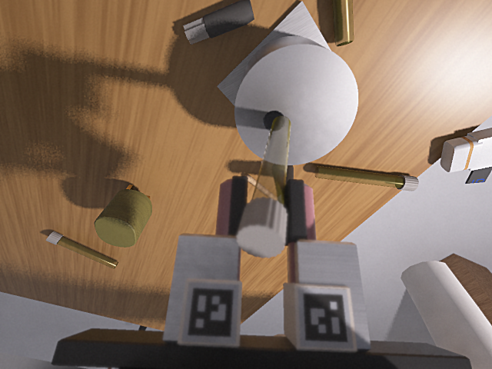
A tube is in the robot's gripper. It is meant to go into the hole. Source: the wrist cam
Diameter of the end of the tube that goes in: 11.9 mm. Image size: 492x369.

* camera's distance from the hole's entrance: 15.3 cm
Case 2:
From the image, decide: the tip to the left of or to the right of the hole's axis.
right
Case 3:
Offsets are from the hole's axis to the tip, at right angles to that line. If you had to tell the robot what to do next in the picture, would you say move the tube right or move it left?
I'd say move it left.
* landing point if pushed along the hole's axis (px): [281, 123]
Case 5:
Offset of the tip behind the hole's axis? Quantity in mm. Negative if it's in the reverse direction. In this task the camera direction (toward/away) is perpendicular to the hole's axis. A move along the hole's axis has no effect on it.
2.2
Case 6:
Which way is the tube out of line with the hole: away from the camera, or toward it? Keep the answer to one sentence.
It is out of line away from the camera.
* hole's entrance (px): [273, 121]
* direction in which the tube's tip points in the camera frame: [0.20, -0.58, 0.79]
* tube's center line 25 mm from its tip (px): [278, 141]
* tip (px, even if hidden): [281, 124]
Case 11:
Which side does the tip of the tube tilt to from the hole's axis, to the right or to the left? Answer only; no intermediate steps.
right
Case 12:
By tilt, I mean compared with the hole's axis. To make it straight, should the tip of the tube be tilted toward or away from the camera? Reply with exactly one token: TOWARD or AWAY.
TOWARD
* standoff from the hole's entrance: 2.1 mm
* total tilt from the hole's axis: 8 degrees
